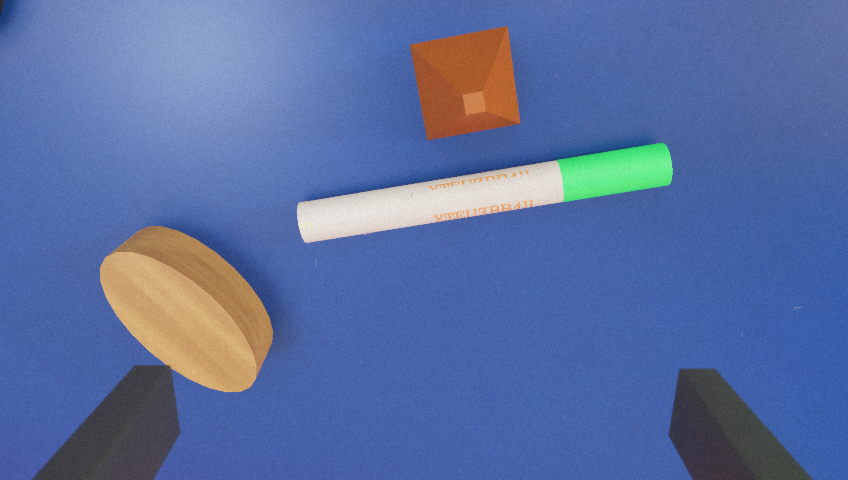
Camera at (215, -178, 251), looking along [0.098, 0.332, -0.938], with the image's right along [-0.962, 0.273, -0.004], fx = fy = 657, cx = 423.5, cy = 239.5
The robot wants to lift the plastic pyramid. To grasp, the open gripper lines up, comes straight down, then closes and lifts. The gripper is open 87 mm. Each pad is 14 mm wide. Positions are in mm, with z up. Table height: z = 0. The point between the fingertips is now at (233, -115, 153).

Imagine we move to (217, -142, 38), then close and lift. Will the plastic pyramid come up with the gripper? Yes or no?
Yes

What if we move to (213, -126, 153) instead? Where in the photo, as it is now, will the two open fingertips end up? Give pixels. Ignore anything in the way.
(258, 317) and (782, 320)

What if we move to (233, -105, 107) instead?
(258, 325) and (613, 327)

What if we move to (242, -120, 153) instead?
(117, 384) and (619, 387)
